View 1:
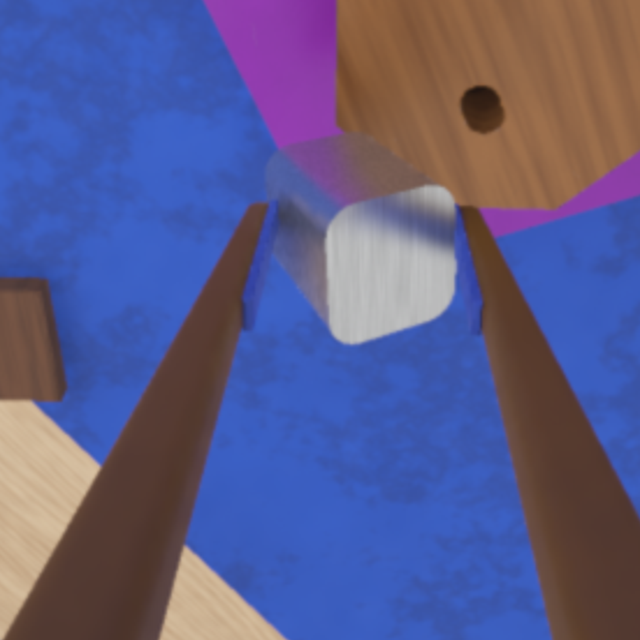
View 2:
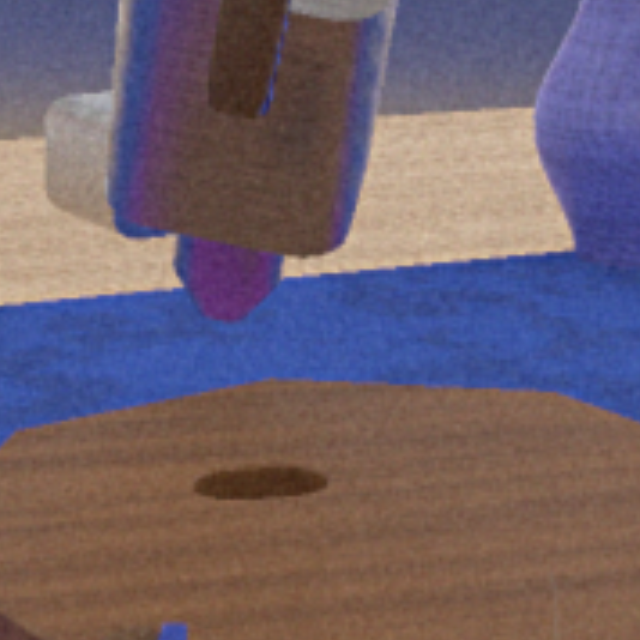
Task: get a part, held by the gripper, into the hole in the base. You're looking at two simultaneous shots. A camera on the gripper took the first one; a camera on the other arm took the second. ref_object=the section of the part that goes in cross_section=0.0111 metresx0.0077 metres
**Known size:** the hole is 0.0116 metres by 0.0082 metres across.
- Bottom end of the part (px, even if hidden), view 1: (289, 163)
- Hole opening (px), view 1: (482, 110)
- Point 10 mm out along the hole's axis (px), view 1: (489, 136)
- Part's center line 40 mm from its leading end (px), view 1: (377, 248)
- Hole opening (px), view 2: (260, 480)
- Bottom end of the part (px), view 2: (221, 307)
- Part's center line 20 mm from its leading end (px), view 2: (242, 156)
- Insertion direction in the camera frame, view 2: [-0.02, 0.98, 0.22]
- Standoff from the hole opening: 4 mm
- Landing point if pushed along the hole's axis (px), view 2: (222, 348)
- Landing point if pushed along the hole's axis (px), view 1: (291, 152)
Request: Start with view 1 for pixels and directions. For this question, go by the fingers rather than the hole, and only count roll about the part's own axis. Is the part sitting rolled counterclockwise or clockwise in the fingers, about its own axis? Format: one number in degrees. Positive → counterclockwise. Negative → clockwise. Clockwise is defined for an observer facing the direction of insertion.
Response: 3
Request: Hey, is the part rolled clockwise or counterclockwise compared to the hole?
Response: Clockwise
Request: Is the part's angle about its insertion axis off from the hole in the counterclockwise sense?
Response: No.
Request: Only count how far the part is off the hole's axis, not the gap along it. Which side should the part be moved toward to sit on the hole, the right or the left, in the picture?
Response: right
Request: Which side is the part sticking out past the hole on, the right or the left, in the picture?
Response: left
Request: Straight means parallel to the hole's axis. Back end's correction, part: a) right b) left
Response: b
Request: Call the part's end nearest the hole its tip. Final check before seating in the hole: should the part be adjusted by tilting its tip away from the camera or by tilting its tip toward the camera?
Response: It should be adjusted by tilting its tip 10° toward the camera.
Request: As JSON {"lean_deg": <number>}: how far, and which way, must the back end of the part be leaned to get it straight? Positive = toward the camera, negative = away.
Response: {"lean_deg": -10}
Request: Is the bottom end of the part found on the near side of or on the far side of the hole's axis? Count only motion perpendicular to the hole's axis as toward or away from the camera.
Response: Far side
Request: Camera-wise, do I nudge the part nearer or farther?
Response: nearer
